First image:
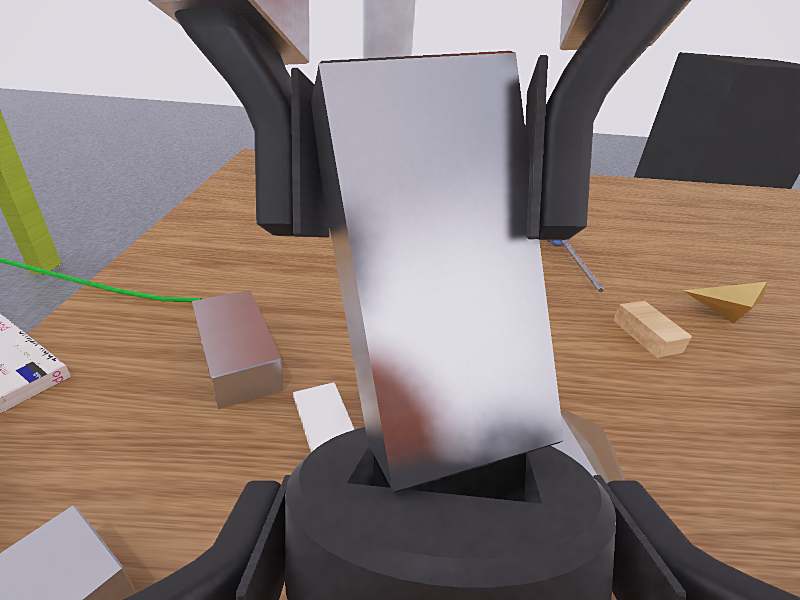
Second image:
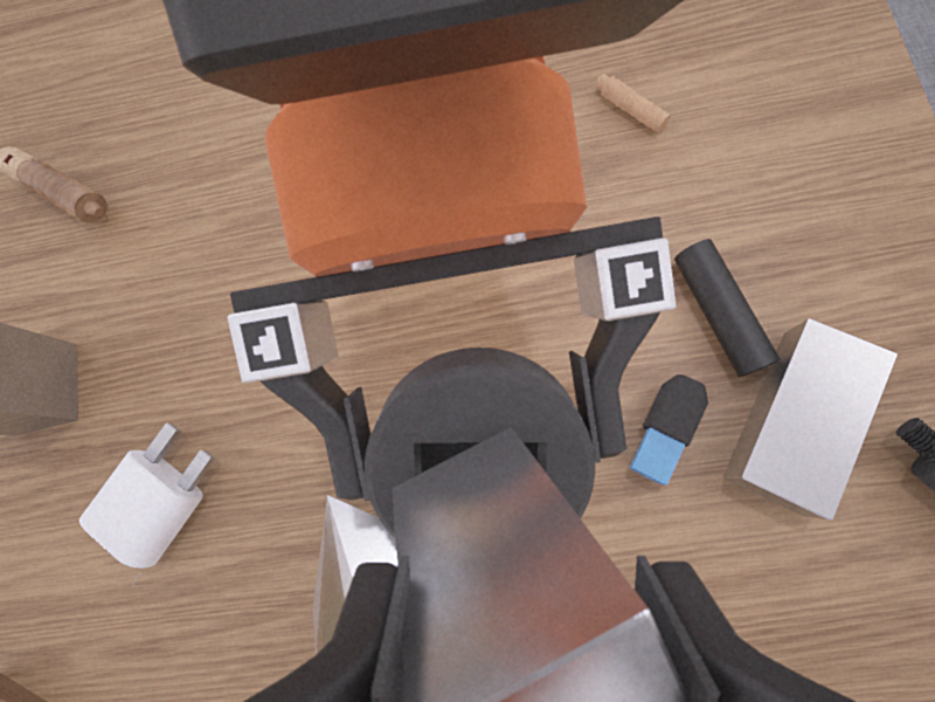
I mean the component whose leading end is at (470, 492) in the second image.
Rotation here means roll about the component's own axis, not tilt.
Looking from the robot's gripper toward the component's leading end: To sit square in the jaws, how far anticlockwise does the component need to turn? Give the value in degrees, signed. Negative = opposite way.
-24.9
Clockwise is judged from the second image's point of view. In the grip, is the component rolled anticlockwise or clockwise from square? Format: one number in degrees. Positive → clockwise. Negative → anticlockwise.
-24.9
